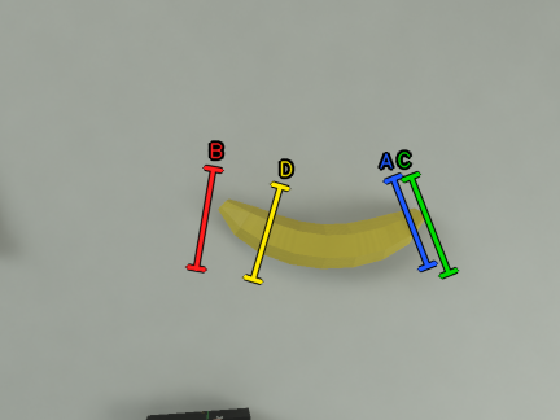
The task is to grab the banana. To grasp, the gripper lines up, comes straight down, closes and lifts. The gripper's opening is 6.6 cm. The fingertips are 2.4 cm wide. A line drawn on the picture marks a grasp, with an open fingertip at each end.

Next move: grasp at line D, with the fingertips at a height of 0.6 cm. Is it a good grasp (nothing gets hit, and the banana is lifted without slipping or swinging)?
Yes
